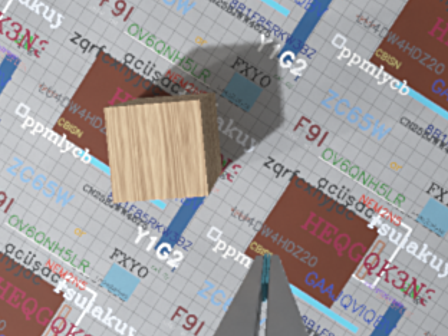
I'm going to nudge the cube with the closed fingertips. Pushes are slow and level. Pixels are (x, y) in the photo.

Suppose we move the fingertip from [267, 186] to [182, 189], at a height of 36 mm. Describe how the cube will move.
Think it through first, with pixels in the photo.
In the photo, it goes mostly left.
The center of mass is at [168, 142].
The push's line passes below the center of mass.
Pushing left, below the center of mass, turns it clockwise.
Answer: It slides, and turns clockwise by about 30° (seen from above).
